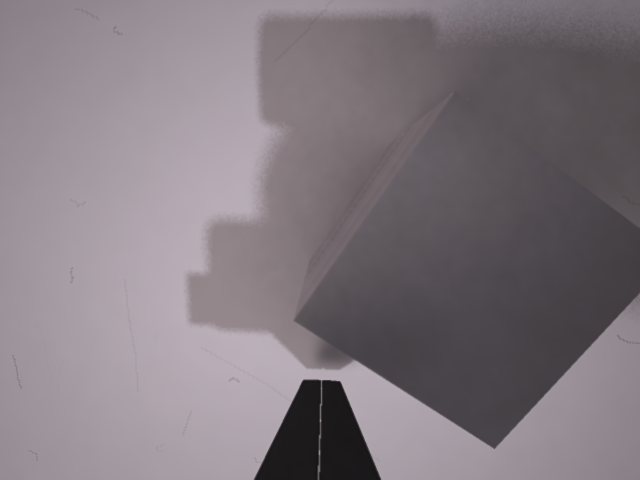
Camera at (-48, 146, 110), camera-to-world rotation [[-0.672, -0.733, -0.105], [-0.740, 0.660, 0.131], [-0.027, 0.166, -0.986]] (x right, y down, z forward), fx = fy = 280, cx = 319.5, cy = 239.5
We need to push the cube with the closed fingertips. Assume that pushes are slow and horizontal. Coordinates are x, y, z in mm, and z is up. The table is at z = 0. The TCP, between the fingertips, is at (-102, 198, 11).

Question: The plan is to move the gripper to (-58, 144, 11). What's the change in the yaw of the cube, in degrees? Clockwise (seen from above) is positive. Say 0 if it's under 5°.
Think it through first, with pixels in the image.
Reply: The push goes from (321, 386) to (350, 209).
In the image, it goes mostly up.
The center of mass is at (429, 258). Projected to the push's height, it's at (413, 248).
The push's line passes left of the center of mass.
Pushing up, left of the center of mass, turns it clockwise.
Answer: 36

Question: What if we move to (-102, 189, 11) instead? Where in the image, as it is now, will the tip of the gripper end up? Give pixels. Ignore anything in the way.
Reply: (337, 373)
